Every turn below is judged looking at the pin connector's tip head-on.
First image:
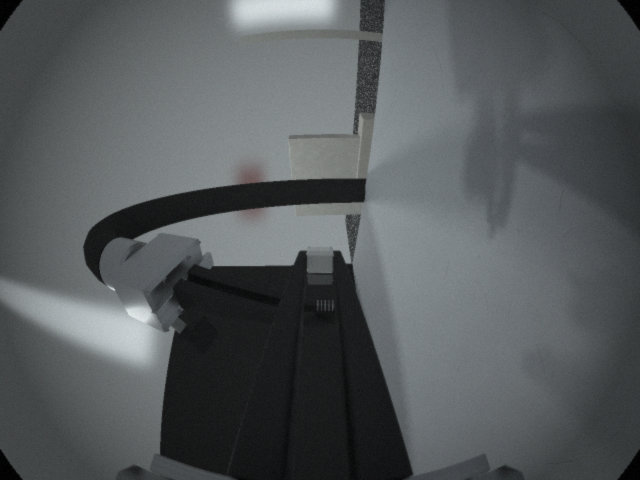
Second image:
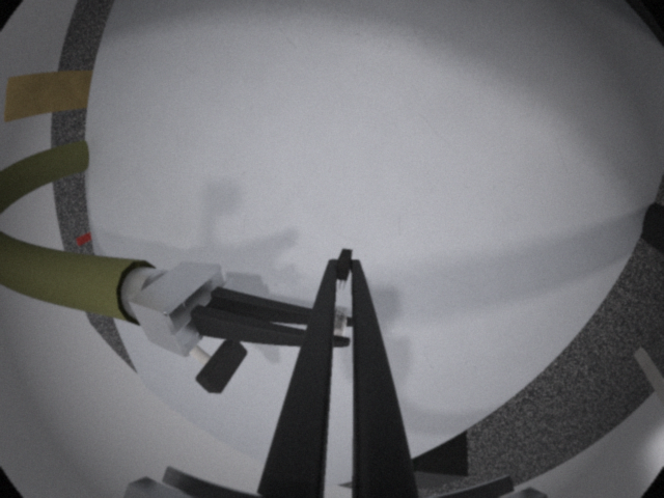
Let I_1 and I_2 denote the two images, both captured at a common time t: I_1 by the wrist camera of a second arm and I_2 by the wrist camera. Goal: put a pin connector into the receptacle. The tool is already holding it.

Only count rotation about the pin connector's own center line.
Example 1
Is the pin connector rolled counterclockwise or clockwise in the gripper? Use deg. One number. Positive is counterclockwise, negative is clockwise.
10
